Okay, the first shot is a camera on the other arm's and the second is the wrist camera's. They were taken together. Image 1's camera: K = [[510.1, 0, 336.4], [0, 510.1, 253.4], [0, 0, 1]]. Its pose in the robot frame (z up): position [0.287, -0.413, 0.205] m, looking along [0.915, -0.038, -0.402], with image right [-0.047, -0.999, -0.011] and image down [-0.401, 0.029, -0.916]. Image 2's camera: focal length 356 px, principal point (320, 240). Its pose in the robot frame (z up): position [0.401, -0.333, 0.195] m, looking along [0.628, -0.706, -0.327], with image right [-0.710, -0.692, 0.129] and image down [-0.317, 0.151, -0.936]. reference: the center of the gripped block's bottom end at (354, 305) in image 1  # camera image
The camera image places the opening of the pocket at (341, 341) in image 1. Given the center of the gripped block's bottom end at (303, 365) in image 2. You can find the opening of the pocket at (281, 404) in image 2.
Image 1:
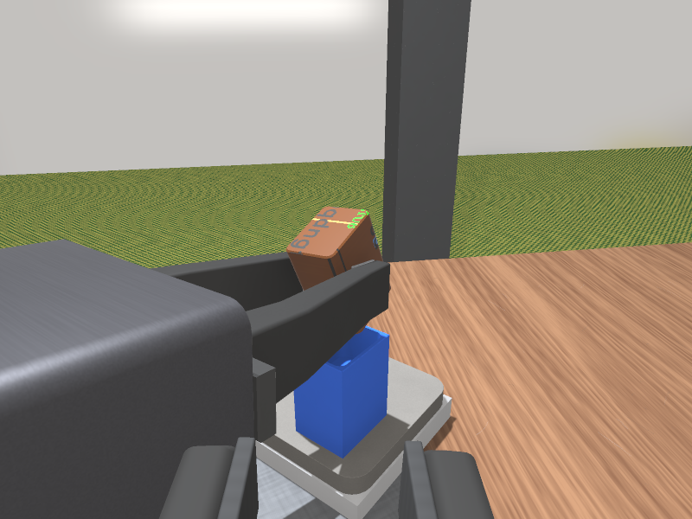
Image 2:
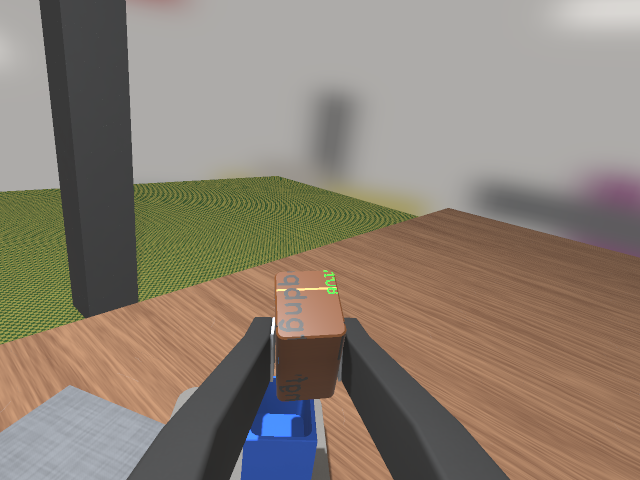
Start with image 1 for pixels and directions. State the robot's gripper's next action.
Swing the gripped block's tail end 15 deg to the right and 13 deg away from the viewer, pivoting on its bottom. Twist it 4 deg clockwise, as seen from its tail end. Shift the gripped block 6.2 mm to the left and 3.7 mm away from the viewer. Then push it straight in.
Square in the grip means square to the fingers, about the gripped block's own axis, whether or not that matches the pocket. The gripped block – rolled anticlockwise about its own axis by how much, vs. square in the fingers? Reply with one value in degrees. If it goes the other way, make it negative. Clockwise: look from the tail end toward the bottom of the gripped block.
4
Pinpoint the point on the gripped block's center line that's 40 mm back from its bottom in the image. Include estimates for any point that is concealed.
(329, 234)
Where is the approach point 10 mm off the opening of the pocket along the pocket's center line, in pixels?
(341, 322)
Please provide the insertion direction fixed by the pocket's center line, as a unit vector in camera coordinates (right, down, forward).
[0.01, 0.92, 0.40]
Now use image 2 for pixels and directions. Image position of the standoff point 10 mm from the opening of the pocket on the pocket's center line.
(284, 386)
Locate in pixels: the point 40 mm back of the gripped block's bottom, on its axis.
(307, 304)
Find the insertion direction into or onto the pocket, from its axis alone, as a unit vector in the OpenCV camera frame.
[-0.13, 0.94, 0.33]
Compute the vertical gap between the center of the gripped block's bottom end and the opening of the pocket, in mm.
21.3 mm
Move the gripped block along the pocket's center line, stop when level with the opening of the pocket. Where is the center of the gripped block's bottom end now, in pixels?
(297, 403)
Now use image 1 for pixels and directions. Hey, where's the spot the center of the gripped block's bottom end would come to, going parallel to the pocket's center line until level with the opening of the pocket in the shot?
(354, 345)
